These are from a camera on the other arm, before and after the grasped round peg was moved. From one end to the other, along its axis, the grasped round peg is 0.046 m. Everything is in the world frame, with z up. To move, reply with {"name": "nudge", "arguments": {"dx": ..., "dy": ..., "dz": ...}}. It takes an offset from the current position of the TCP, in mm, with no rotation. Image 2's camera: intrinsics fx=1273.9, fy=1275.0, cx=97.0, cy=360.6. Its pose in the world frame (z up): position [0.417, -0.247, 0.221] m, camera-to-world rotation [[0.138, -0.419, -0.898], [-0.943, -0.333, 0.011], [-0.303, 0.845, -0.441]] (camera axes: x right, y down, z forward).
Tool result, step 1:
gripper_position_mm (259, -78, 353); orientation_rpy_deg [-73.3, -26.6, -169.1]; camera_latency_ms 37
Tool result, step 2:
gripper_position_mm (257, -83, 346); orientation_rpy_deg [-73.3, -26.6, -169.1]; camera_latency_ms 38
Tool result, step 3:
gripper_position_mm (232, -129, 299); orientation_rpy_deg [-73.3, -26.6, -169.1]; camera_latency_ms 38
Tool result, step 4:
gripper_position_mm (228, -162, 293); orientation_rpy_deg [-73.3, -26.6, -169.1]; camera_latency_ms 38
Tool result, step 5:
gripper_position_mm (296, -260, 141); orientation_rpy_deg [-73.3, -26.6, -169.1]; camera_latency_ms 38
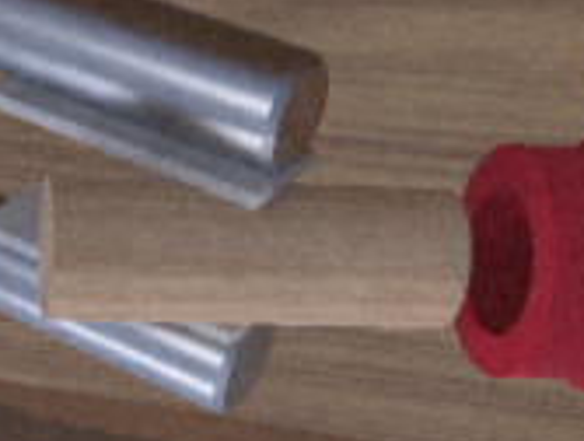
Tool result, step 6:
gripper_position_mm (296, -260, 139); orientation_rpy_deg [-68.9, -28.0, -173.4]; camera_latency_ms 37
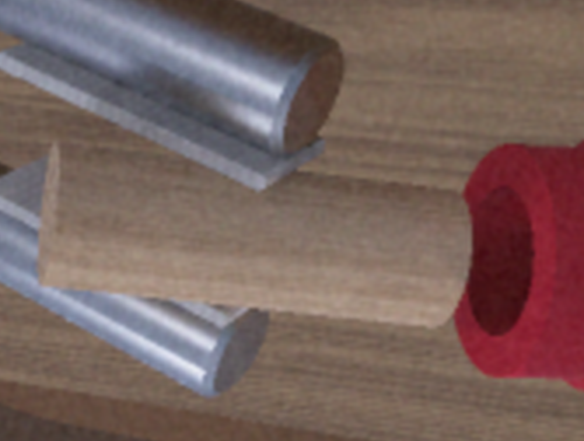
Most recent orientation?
[-68.9, -28.0, -173.4]

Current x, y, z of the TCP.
(296, -260, 139)

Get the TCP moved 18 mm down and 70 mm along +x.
{"name": "nudge", "arguments": {"dx": 70, "dy": 0, "dz": -18}}
